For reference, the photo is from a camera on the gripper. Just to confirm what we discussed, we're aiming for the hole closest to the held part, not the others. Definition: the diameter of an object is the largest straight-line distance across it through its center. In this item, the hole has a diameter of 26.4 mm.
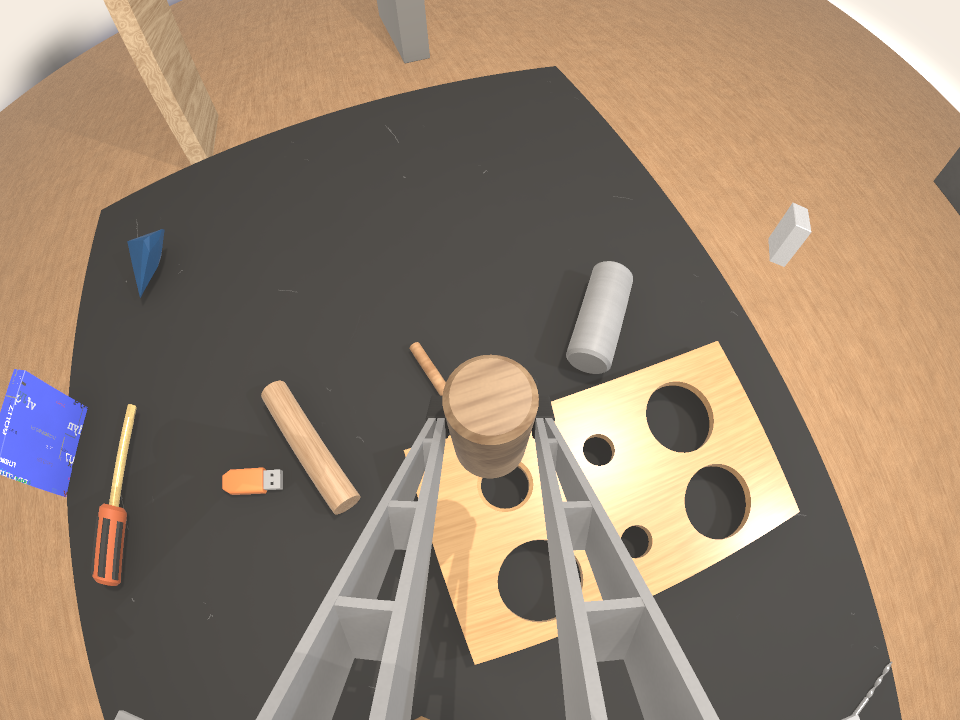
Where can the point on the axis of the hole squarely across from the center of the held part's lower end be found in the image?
(512, 445)

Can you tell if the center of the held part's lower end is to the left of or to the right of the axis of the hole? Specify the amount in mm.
left, 8.2 mm

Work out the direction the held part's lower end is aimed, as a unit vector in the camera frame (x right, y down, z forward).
[0.02, 0.43, 0.90]

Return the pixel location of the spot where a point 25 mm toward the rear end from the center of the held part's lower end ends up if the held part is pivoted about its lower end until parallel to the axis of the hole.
(490, 425)

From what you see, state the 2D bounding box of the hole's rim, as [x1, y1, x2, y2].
[480, 460, 529, 508]

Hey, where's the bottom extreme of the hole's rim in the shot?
(505, 508)

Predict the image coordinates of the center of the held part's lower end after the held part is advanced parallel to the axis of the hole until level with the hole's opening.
(489, 483)

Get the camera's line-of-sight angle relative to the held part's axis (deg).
14.7°

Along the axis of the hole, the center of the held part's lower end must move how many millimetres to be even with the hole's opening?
Can't tell exactly when looking along the axis: roughly 72 to 98 mm. A look from the side would settle it.

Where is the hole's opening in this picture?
(505, 484)

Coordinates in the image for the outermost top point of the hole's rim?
(504, 460)

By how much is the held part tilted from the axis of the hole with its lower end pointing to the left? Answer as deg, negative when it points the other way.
0.2

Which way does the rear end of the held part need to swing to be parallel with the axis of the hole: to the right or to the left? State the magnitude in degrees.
left, 0.2°

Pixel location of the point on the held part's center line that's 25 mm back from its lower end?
(490, 425)

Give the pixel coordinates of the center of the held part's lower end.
(490, 444)
